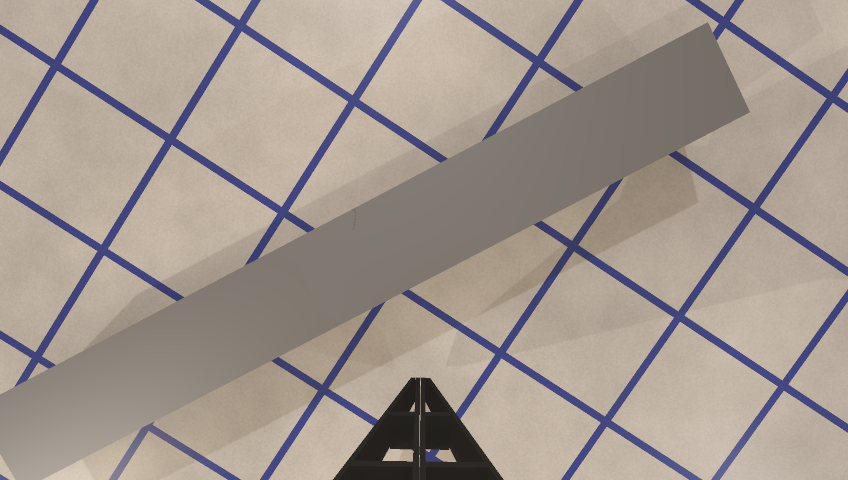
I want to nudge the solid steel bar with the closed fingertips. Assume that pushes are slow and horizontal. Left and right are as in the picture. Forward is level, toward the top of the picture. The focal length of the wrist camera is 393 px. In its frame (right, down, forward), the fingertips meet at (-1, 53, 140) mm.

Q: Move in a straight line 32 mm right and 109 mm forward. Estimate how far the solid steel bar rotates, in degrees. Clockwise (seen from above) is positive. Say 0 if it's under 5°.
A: -19

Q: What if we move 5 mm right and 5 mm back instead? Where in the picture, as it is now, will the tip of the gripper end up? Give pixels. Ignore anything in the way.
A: (433, 402)

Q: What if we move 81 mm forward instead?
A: (420, 161)
